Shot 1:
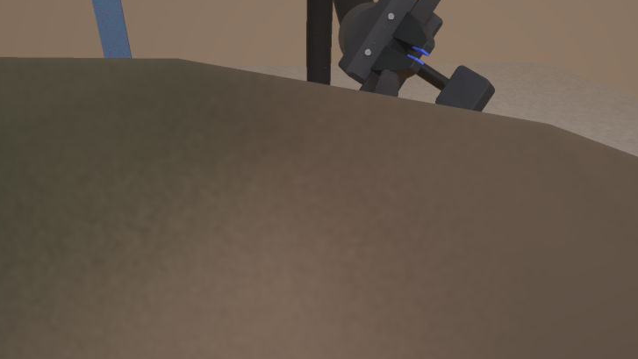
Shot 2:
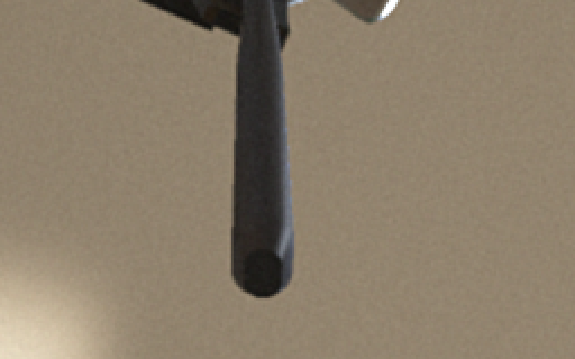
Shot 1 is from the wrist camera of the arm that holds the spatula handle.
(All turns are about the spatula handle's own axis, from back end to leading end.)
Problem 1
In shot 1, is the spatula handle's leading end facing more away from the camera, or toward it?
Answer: Away
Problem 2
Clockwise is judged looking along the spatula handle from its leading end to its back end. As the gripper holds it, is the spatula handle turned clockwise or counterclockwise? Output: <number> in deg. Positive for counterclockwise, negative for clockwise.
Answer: 21
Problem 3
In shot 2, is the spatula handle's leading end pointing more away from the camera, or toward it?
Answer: Toward
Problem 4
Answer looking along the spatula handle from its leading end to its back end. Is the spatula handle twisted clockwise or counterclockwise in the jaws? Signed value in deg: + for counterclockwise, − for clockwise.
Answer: 21
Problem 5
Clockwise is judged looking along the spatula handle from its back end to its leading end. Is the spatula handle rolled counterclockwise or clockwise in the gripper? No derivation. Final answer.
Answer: Clockwise
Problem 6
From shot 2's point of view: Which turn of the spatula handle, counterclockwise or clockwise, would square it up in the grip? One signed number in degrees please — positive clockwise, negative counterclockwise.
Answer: 21
